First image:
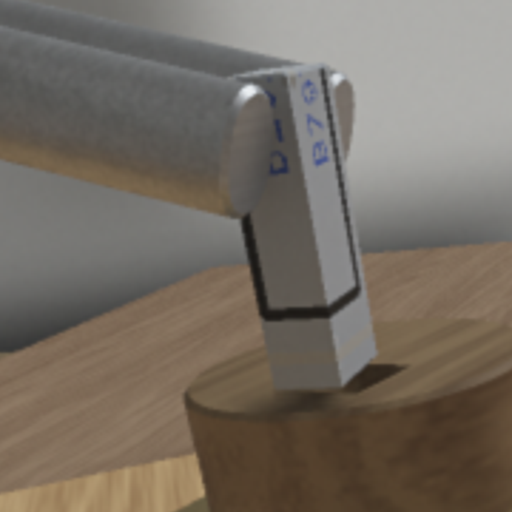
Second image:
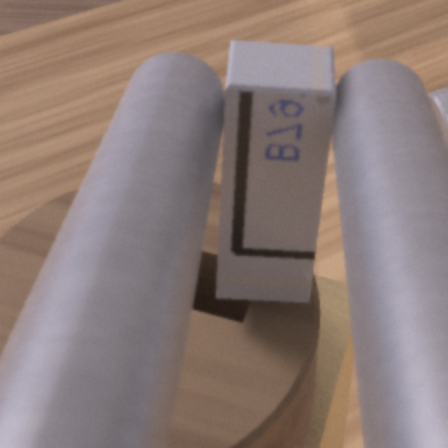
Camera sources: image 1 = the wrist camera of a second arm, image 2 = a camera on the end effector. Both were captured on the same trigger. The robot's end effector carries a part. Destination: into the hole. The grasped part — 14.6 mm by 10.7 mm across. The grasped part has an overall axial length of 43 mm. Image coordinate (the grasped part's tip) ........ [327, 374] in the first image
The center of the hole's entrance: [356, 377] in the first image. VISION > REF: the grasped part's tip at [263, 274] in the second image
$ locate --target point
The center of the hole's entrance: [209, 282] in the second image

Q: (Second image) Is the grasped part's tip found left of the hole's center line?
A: no
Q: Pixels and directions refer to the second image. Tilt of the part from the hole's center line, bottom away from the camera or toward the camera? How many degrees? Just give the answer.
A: toward, 1 degree
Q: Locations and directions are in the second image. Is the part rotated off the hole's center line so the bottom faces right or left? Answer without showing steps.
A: left
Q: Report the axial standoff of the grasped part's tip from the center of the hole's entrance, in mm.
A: 3.2 mm
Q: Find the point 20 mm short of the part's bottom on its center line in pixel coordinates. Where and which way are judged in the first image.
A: [303, 240]
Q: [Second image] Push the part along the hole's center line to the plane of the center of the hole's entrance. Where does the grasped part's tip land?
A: [263, 287]
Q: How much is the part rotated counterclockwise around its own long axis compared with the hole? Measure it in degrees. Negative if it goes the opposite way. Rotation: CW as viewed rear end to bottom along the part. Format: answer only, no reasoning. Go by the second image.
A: 16
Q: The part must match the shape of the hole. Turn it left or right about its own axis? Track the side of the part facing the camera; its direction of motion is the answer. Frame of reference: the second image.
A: left
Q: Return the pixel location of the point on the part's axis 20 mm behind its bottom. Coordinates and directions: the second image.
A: [271, 185]
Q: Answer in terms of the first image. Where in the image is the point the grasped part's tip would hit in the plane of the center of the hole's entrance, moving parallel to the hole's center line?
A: [331, 395]
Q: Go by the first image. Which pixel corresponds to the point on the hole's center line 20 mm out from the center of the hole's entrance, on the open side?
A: [334, 250]
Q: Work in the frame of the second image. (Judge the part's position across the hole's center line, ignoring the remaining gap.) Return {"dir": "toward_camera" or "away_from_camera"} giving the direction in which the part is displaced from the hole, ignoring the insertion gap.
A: {"dir": "toward_camera"}
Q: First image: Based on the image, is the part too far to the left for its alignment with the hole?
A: Yes
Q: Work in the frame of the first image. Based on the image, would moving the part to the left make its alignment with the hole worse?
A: Yes
